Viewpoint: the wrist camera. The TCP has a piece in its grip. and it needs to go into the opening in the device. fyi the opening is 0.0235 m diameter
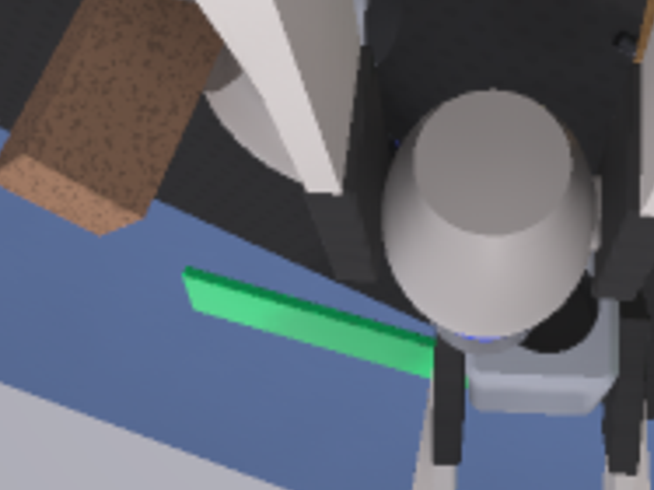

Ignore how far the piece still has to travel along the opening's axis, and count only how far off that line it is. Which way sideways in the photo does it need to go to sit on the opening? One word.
right
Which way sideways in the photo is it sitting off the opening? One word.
left
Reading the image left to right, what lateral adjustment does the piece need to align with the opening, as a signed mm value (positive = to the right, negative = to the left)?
+14 mm
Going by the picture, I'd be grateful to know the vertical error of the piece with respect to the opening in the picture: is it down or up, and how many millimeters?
Down, 5 mm
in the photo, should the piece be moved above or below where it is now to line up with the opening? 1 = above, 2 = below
1
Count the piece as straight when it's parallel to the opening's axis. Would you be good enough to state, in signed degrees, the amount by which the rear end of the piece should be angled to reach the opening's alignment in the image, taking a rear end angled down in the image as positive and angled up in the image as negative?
+2.3°
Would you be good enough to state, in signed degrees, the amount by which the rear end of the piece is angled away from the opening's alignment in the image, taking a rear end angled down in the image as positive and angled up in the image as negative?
-2.3°
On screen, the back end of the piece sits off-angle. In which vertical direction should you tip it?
Down
